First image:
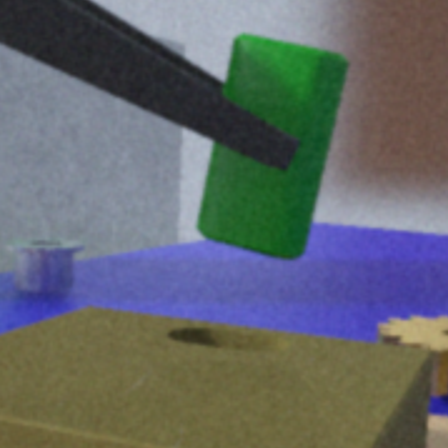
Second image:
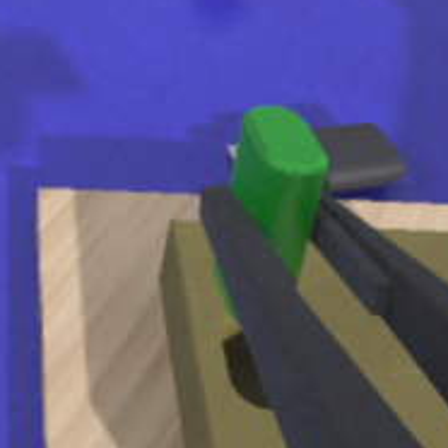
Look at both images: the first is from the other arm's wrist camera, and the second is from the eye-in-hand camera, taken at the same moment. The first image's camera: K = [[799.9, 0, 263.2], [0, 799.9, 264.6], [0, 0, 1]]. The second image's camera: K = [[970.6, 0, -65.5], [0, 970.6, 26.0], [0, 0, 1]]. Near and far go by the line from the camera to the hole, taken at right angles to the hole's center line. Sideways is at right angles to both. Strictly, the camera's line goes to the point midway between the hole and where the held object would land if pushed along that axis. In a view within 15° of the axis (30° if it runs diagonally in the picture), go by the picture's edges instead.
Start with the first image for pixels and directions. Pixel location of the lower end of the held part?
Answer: (248, 246)

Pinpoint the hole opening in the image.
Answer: (227, 339)

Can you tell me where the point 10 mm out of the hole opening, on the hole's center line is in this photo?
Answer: (230, 279)

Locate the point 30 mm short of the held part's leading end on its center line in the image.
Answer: (287, 66)

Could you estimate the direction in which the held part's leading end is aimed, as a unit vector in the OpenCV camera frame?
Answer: [-0.21, 0.95, 0.22]

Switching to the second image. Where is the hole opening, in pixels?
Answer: (258, 356)

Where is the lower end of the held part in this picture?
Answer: (248, 296)

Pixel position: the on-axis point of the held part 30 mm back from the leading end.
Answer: (281, 152)

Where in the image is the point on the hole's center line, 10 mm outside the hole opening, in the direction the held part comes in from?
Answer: (269, 322)

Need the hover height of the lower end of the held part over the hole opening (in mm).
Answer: 15.3 mm

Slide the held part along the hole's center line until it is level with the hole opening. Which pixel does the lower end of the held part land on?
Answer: (232, 349)

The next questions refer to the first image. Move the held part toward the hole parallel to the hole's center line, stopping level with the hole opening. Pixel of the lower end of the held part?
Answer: (244, 334)

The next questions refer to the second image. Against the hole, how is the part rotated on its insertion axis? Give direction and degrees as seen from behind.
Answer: Anticlockwise 3°

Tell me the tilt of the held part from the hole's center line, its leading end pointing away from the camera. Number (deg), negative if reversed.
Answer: -10

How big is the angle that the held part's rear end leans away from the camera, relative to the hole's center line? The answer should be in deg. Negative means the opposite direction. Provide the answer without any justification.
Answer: +10

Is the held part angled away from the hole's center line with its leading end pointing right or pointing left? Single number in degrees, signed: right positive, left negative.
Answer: +3

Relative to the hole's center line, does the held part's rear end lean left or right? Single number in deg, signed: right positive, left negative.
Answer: -3

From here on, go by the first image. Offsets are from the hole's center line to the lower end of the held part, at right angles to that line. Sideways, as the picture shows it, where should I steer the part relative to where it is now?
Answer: Further left

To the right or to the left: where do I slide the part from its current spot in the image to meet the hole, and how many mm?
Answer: To the left, 2.8 mm
